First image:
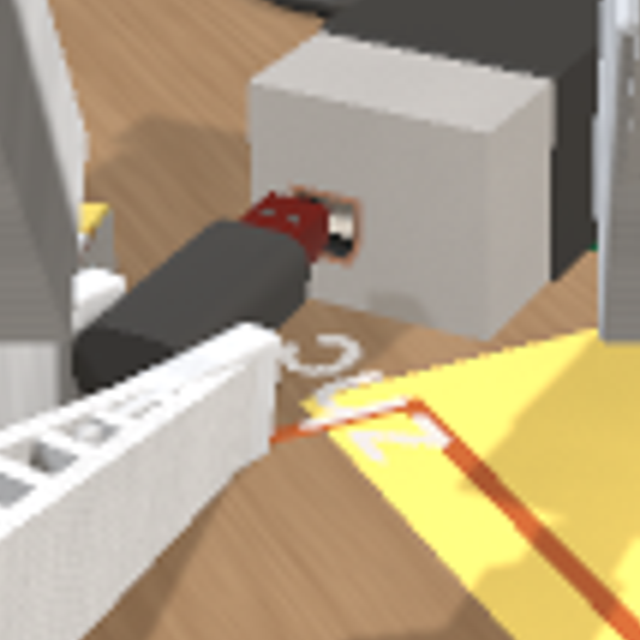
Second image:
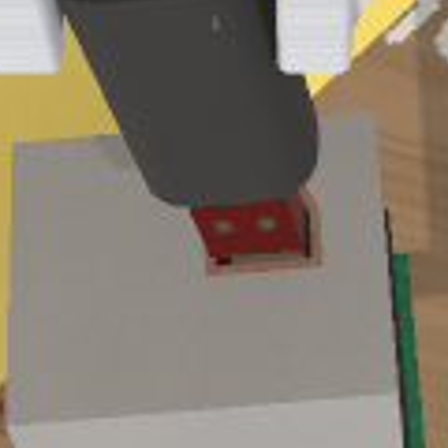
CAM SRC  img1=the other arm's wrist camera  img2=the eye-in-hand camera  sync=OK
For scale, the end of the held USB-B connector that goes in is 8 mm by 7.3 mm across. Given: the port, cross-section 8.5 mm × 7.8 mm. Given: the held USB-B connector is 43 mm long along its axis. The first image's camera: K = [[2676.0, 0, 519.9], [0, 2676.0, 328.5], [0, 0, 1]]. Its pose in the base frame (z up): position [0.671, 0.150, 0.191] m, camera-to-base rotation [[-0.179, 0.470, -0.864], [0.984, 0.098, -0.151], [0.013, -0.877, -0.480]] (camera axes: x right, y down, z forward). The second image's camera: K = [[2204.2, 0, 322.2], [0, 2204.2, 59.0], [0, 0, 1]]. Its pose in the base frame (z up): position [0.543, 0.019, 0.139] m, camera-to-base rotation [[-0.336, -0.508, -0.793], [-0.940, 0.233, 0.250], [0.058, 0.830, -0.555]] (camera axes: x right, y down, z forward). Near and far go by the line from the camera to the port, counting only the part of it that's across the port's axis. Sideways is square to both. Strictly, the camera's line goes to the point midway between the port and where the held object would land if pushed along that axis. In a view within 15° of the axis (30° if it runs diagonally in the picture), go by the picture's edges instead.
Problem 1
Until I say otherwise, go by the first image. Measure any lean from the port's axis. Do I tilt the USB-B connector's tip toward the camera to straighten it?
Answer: Yes.

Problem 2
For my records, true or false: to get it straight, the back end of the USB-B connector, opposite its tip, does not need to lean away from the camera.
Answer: False

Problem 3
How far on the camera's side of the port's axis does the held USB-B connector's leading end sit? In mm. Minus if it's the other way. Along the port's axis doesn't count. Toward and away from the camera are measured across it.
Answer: +1.8

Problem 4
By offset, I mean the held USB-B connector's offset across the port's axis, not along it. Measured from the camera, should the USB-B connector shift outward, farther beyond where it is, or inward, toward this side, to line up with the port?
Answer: Outward
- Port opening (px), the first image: [326, 226]
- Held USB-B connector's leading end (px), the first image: [300, 225]
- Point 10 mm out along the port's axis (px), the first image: [285, 259]
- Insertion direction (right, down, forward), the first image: [0.44, -0.43, 0.79]
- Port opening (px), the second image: [261, 223]
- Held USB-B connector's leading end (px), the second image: [258, 217]
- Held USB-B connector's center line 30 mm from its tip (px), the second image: [185, 32]
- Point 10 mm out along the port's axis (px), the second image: [250, 165]
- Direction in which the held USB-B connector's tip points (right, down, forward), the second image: [0.15, 0.51, 0.85]
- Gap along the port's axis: 6.0 mm
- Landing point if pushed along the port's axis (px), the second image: [265, 250]
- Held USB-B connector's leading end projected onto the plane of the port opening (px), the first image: [324, 206]

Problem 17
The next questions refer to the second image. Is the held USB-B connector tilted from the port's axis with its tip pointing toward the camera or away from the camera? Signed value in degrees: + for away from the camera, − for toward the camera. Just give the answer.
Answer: +1
